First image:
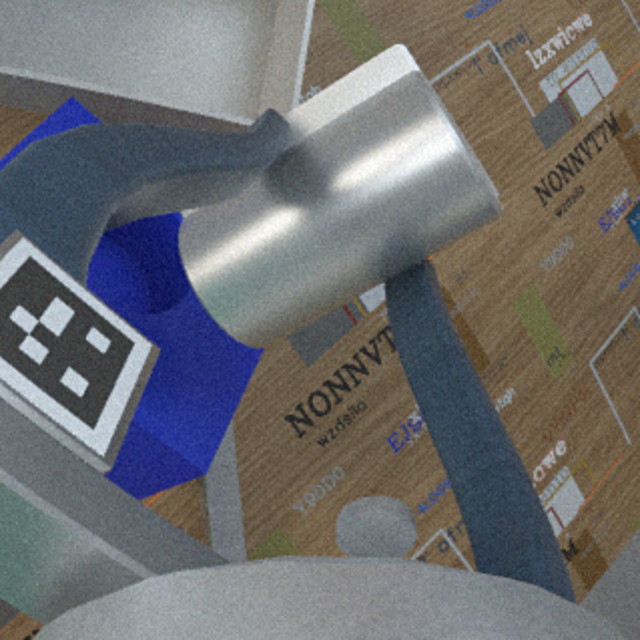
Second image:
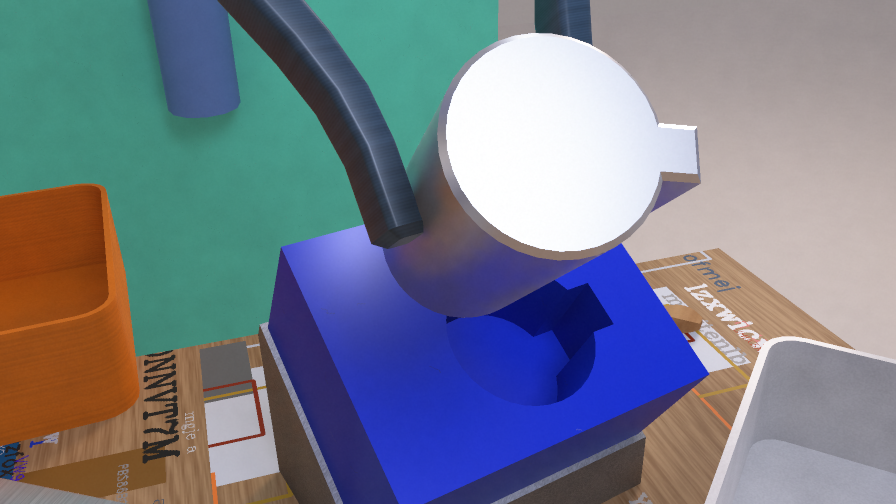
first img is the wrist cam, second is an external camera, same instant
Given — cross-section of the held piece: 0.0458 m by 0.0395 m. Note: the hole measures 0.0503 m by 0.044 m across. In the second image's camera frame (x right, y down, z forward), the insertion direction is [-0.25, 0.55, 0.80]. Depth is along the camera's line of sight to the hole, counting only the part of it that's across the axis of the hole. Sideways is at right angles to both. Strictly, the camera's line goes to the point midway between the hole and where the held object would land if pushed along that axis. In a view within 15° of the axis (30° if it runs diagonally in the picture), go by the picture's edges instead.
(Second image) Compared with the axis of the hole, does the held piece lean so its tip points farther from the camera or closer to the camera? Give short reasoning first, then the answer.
Tip at [461, 238]
50 mm back along its center line: [522, 176]
If it were straight, that would be at [528, 95]
The difference has a component of 60.8 px closer to the camera
At about 3.68 px/mm, that's 60.8 / 3.68 = 16.5 mm
Its back end leans asin(16.5 / 50) = 19° that way, so its tip points farther from the camera
Answer: farther
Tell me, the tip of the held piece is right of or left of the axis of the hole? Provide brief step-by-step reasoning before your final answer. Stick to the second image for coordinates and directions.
Tip at [461, 238], hole at [522, 332]
Gap along the axis ≈ 33.1 mm
Pushed straight in, it lands at [429, 304]
Its miss has a component of 94.0 px left
Scale that way ≈ 3.61 px/mm
Offset = 94.0 / 3.61 = 26.0 mm
Answer: left
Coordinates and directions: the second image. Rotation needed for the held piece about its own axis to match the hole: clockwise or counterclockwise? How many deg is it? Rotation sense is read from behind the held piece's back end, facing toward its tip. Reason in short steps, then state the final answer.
Across its tip, its midline runs from [372, 233] to [545, 242]
Matched to the hole, that would run from [378, 268] to [538, 209]
So it's rolled about 23° clockwise
Answer: 23° counterclockwise
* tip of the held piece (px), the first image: [226, 281]
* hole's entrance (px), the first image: [133, 247]
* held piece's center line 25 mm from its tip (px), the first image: [305, 233]
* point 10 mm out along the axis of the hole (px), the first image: [149, 231]
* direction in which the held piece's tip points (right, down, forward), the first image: [-0.81, 0.46, 0.35]
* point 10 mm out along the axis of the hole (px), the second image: [534, 314]
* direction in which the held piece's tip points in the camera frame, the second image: [-0.21, 0.22, 0.95]
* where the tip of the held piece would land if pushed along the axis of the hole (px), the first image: [163, 329]
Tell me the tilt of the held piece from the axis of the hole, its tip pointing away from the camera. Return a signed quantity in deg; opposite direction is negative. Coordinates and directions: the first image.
-20
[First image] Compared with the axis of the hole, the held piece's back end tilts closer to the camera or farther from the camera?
farther
